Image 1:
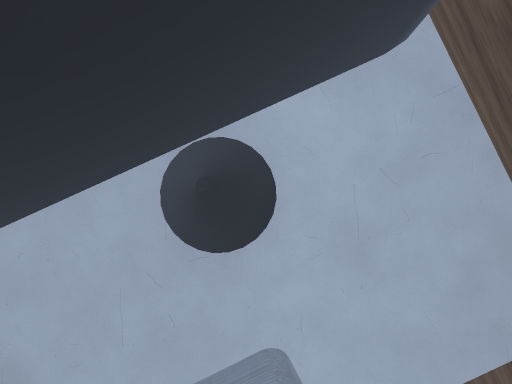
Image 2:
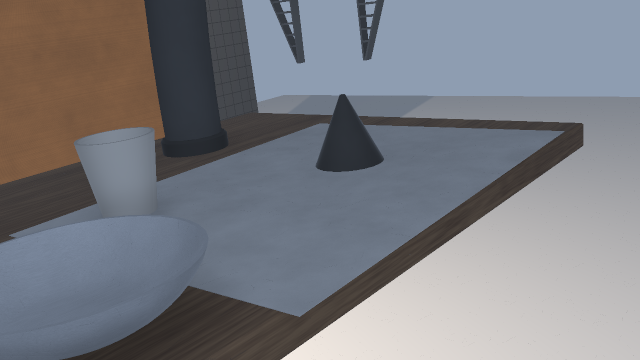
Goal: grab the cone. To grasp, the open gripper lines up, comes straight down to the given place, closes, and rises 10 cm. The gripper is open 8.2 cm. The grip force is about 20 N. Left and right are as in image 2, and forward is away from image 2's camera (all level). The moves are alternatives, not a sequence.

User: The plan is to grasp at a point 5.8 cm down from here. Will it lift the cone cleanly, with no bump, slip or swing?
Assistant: No

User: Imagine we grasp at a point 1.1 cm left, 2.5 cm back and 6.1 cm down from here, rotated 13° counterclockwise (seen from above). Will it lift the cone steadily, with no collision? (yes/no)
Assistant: no

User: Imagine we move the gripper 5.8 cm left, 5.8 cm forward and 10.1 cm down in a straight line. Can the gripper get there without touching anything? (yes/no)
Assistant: no
